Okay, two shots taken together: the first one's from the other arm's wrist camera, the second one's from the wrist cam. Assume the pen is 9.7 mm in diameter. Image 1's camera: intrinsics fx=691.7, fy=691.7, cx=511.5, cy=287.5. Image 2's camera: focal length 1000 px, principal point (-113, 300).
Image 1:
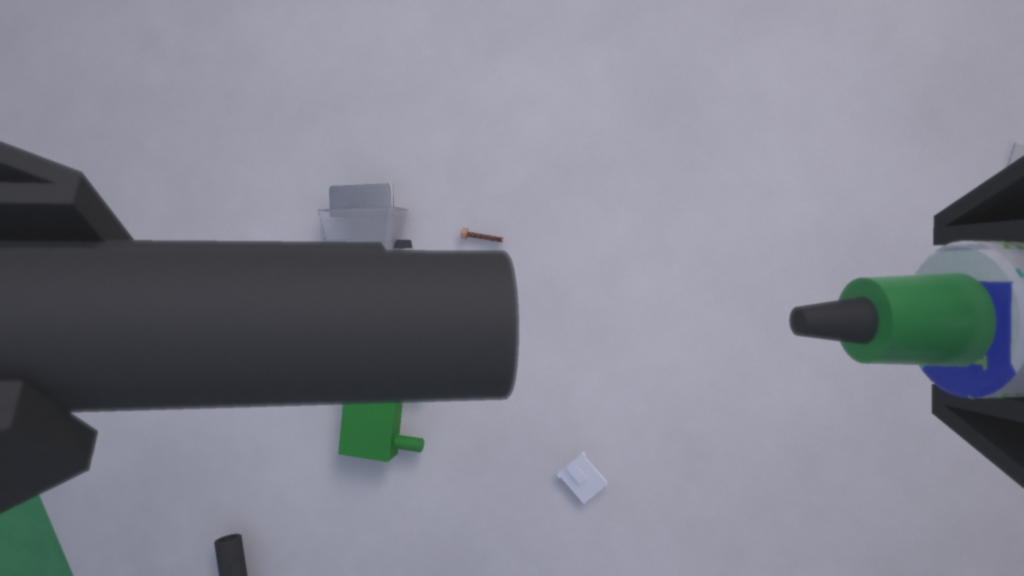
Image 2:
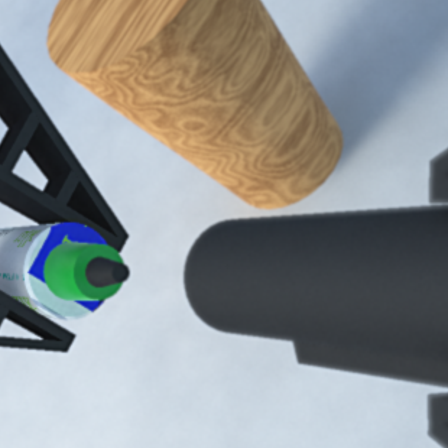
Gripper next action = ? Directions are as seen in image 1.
It's lined up and straight, so push it straight on.
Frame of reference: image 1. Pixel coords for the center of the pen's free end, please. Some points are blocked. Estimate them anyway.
(797, 321)
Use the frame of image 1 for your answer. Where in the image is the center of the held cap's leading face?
(506, 324)
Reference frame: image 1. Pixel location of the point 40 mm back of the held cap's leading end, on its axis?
(29, 330)
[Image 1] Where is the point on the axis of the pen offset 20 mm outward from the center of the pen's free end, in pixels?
(602, 323)
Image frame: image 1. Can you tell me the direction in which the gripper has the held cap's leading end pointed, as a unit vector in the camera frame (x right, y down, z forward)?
[0.99, 0.00, 0.16]
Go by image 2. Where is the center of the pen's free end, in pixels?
(121, 272)
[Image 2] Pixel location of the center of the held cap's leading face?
(233, 276)
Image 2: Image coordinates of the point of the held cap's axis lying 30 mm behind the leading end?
(424, 281)
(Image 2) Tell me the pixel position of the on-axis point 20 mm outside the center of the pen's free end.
(193, 275)
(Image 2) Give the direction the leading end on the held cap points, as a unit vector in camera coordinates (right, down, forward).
[-0.23, -0.04, 0.97]
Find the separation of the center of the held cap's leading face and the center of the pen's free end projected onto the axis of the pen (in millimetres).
29 mm
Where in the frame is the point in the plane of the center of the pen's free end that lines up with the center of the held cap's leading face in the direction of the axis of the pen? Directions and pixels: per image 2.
(121, 272)
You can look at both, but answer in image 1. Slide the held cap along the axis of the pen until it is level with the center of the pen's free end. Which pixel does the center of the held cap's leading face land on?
(797, 321)
